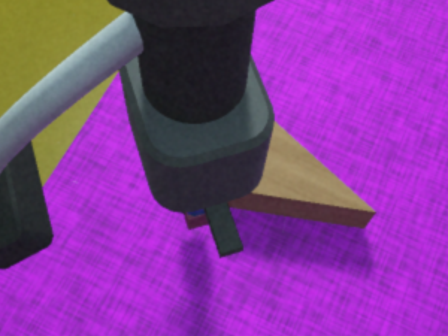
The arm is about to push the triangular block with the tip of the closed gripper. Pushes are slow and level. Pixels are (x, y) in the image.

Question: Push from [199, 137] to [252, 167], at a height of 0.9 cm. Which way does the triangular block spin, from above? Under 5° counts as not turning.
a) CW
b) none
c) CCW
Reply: b
